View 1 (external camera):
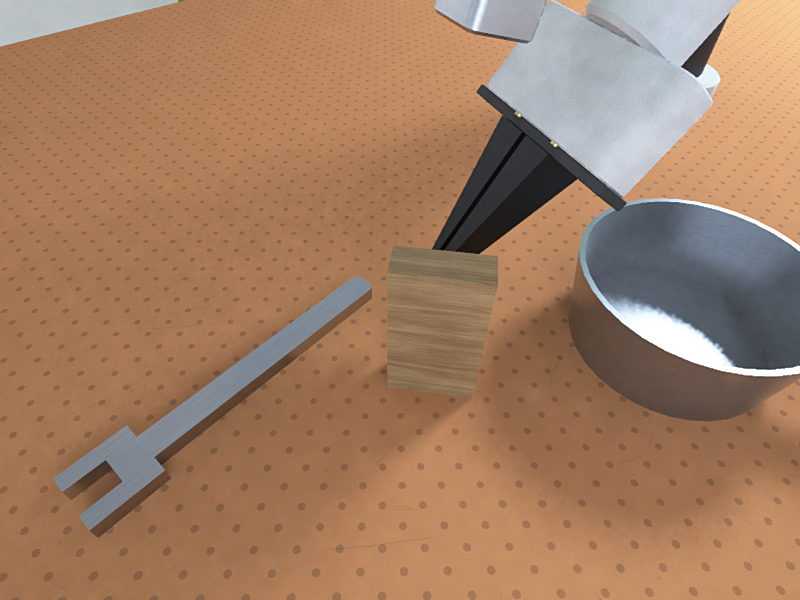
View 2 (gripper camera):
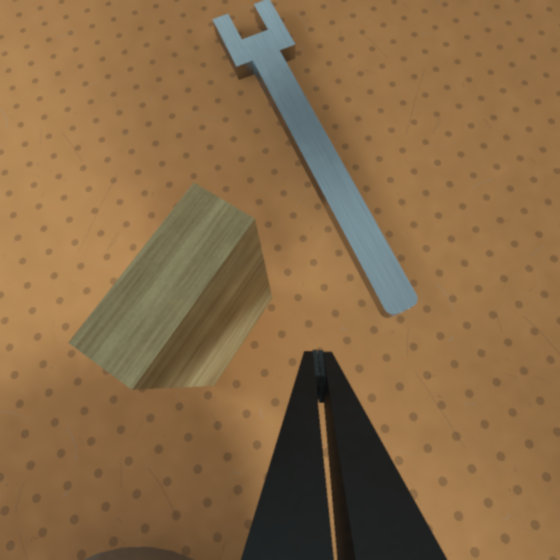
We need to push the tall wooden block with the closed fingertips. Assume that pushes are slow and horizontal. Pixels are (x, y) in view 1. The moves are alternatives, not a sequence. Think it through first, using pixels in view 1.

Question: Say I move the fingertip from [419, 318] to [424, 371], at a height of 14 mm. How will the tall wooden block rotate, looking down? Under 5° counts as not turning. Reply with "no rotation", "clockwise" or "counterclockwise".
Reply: Center of mass: [436, 328]
Looking along the push, its line passes 5 mm right of the center of mass.
Pushing on the right turns it counterclockwise.
Answer: counterclockwise

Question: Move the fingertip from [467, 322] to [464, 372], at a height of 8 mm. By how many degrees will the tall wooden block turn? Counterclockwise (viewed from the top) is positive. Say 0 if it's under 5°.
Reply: Center of mass: [436, 328]
Looking along the push, its line passes 20 mm left of the center of mass.
Pushing on the left turns it clockwise.
Answer: -23
